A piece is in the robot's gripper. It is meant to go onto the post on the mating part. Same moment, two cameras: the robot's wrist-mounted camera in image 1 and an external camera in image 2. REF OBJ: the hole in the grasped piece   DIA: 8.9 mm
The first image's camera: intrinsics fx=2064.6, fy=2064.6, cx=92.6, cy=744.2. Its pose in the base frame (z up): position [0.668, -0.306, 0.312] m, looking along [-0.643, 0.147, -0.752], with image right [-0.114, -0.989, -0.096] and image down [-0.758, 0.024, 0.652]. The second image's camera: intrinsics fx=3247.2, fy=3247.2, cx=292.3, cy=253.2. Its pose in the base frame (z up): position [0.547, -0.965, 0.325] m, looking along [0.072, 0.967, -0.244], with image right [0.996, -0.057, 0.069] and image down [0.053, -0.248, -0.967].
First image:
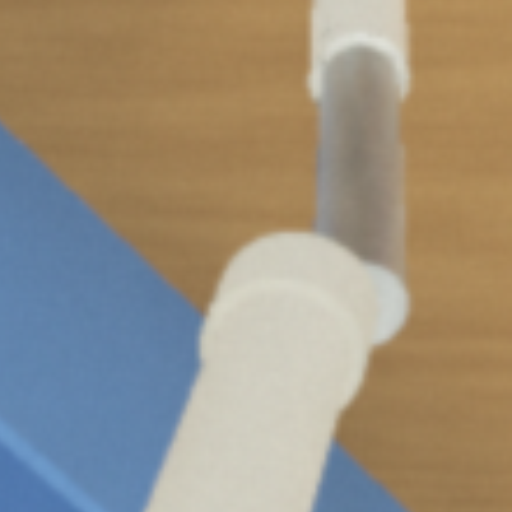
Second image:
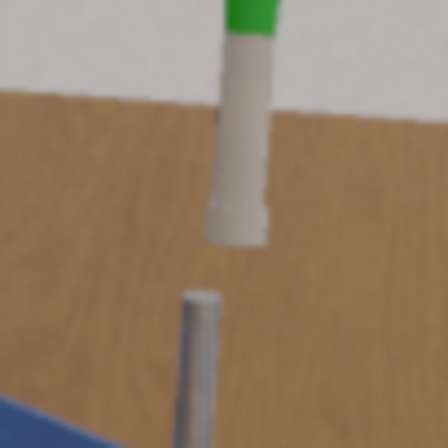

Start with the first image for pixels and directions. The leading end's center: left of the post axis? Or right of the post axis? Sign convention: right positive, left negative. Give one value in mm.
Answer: -5.2

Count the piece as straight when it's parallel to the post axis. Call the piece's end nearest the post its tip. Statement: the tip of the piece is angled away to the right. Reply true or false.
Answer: true

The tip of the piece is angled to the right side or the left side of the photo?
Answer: It is angled to the right side.

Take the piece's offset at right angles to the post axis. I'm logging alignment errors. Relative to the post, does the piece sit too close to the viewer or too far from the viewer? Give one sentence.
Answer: It sits too close to the viewer.

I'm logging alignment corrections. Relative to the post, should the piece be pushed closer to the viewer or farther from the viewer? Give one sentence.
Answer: It should be pushed farther from the viewer.
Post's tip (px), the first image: (359, 306)
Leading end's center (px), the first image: (298, 305)
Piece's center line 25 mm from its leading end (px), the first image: (243, 469)
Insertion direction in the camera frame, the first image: [0.10, -0.65, 0.75]
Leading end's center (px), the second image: (234, 243)
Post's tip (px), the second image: (202, 296)
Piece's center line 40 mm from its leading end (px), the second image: (248, 55)
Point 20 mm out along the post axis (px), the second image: (208, 204)
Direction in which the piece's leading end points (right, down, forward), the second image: [-0.08, 0.99, 0.10]
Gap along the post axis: 10.5 mm
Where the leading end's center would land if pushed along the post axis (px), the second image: (231, 291)
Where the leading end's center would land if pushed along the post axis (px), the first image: (301, 244)
